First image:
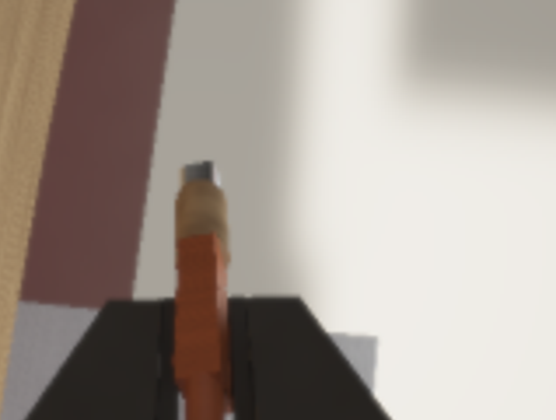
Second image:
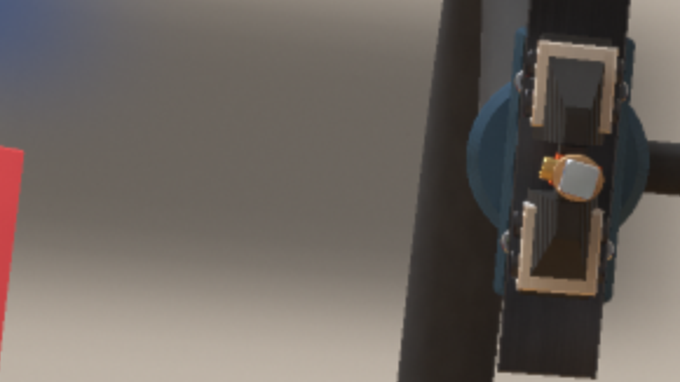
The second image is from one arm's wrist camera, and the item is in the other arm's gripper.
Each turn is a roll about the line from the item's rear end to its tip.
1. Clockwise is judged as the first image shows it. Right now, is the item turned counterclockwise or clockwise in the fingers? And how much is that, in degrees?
Counterclockwise, 11.6°

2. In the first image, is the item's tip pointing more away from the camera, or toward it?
Away
